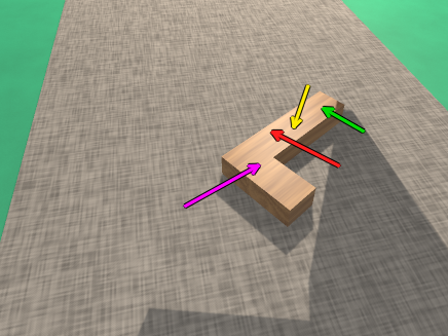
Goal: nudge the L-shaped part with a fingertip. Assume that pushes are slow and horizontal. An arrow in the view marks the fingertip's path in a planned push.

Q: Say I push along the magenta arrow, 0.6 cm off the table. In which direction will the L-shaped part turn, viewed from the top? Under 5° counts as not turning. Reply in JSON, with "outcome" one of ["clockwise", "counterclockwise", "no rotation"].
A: {"outcome": "no rotation"}
